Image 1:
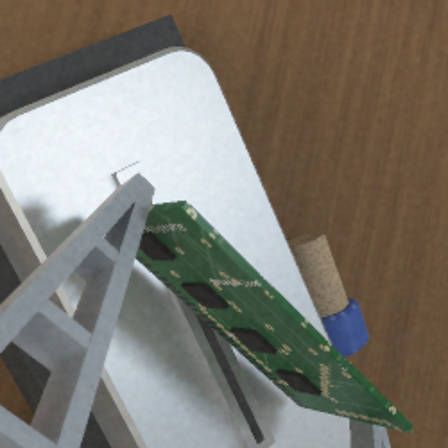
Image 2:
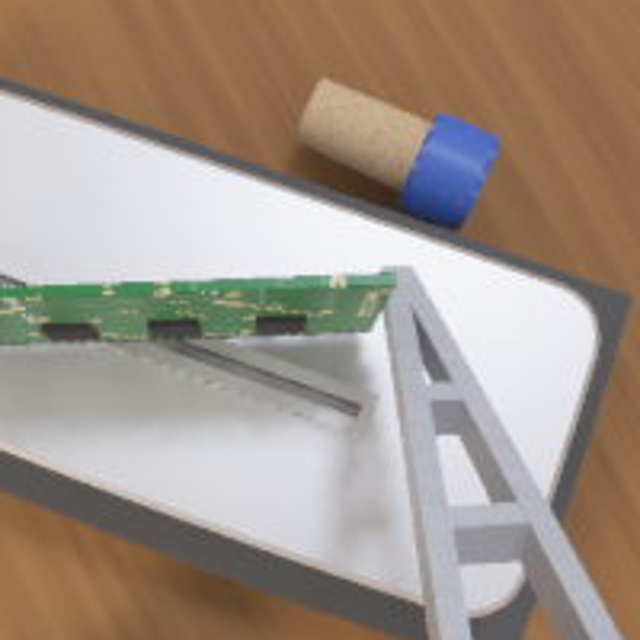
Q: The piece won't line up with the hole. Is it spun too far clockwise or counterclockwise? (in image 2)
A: It's spun 22° too far counterclockwise.
